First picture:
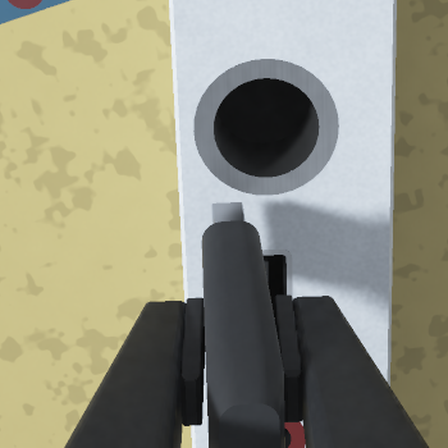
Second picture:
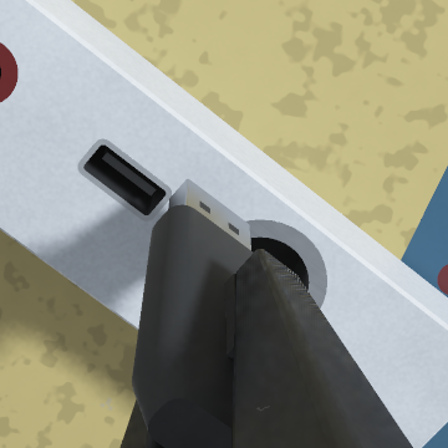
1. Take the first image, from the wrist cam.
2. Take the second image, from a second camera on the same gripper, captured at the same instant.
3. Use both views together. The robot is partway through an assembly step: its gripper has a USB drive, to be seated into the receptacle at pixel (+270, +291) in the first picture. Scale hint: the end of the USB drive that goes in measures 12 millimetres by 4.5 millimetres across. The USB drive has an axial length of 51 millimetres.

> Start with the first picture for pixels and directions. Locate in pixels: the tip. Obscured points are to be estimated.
[228, 240]

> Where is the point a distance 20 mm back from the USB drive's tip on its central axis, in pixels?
[234, 306]

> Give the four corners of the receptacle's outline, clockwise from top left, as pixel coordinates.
[252, 255], [286, 254], [287, 327], [254, 328]

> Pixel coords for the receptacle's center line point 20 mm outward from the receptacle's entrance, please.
[277, 368]

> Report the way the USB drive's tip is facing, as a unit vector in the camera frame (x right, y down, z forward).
[-0.06, -0.23, 0.97]

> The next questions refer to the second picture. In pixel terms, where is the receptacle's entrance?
[125, 180]

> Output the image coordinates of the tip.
[209, 211]

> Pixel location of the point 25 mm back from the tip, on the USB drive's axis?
[209, 302]

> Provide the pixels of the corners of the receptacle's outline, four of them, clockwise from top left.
[102, 142], [167, 192], [147, 217], [81, 167]

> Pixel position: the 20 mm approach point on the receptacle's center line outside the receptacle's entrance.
[108, 233]

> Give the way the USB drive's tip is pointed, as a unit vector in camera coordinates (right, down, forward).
[-0.02, -0.30, 0.95]

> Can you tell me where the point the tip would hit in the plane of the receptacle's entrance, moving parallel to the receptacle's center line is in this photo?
[210, 197]

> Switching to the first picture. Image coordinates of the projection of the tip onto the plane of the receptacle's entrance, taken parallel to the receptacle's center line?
[228, 223]

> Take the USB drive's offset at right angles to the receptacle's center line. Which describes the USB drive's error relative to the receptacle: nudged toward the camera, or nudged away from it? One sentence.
It's nudged toward the camera.

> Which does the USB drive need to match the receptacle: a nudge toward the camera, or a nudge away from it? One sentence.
It needs a nudge away from the camera.

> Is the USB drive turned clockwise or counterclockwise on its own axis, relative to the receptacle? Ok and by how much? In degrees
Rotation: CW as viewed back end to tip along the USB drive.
0°

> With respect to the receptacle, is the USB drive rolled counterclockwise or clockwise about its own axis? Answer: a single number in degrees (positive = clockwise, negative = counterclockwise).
0

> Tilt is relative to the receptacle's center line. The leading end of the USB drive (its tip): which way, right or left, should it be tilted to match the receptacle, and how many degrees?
Right, 2°

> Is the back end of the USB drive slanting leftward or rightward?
It slants rightward.

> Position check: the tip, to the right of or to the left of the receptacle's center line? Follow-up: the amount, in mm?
6 mm left

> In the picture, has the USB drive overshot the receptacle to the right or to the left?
It has overshot to the left.

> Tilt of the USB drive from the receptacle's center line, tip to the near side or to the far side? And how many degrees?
3° to the far side

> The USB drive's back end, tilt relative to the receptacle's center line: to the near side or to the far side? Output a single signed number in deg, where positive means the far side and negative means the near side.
-3
